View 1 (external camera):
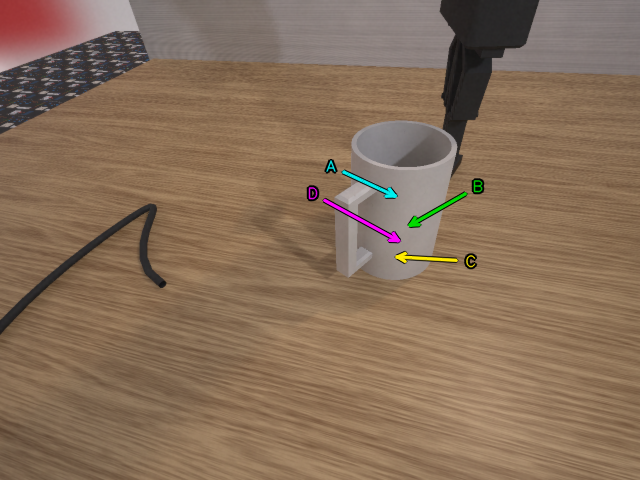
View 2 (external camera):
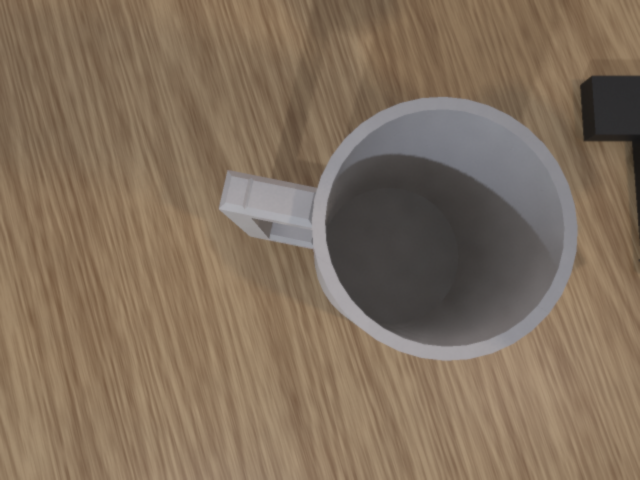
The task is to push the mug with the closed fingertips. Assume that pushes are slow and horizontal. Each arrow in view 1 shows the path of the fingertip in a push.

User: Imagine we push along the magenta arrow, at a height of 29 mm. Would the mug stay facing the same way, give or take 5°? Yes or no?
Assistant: No

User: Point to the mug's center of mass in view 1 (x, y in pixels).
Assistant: (390, 212)
